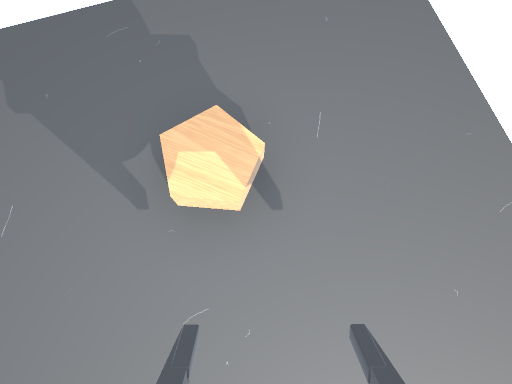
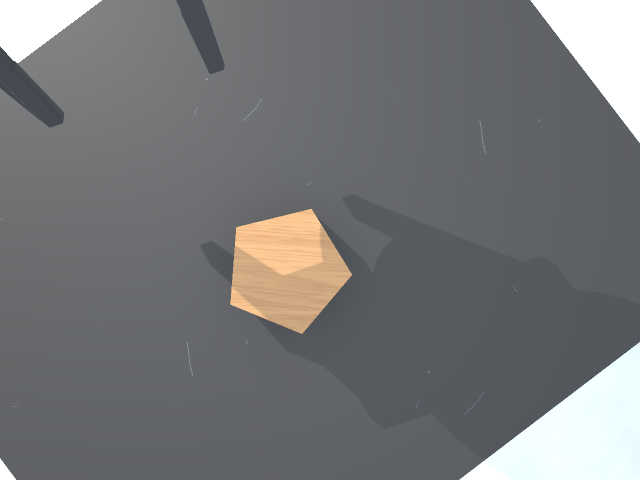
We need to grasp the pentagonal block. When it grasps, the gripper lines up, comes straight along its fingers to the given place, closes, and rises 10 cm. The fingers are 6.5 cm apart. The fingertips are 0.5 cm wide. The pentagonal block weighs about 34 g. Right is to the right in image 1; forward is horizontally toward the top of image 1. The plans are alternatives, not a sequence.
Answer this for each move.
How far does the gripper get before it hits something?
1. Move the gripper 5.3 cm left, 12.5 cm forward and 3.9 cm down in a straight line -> About 10.3 cm
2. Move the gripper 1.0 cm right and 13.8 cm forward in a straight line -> All the way
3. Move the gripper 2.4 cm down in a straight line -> All the way
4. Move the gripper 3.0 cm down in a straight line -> All the way
